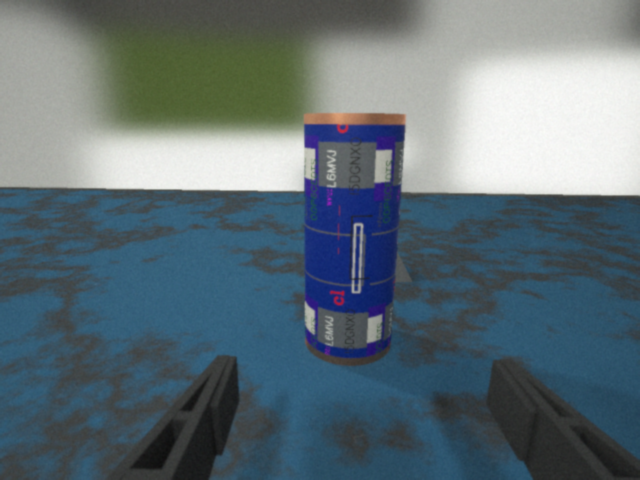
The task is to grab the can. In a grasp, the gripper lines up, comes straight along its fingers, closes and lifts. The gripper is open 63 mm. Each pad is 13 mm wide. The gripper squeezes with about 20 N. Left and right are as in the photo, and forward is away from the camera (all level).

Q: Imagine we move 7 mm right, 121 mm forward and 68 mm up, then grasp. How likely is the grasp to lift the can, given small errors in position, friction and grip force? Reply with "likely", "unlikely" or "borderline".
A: likely

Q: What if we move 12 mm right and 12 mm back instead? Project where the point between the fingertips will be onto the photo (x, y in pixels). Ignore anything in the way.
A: (425, 416)

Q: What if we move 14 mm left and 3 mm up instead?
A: (306, 369)

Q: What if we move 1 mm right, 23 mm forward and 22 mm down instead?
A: (355, 392)
